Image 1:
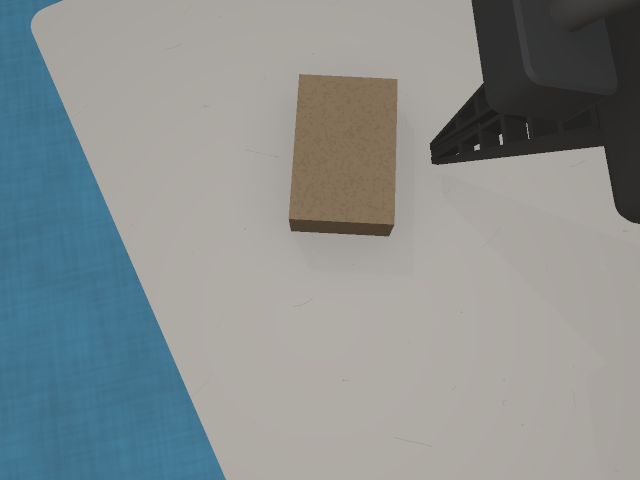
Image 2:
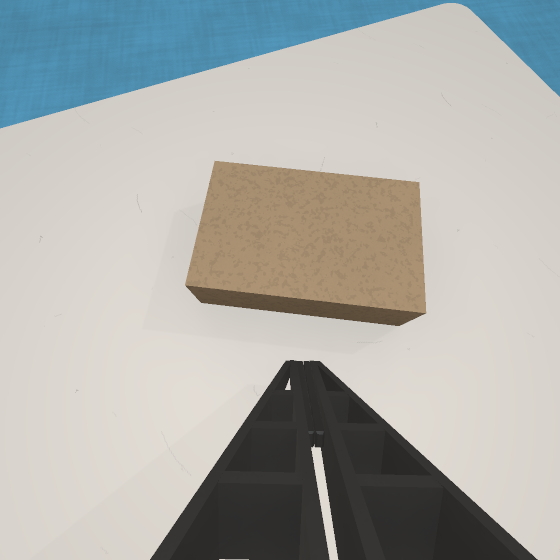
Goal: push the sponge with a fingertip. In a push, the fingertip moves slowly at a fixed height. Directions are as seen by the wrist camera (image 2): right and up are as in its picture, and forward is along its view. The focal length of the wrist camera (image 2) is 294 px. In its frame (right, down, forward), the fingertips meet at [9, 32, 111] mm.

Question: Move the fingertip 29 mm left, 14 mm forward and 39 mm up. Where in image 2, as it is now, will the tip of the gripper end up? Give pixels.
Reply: [232, 264]

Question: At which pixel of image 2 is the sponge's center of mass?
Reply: [307, 244]

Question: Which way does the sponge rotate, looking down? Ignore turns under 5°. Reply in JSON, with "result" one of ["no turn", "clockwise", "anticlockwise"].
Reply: {"result": "clockwise"}

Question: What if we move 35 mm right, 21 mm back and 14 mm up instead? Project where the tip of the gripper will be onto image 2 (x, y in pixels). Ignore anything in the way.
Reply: [422, 341]

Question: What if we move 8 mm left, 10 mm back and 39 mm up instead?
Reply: [281, 259]
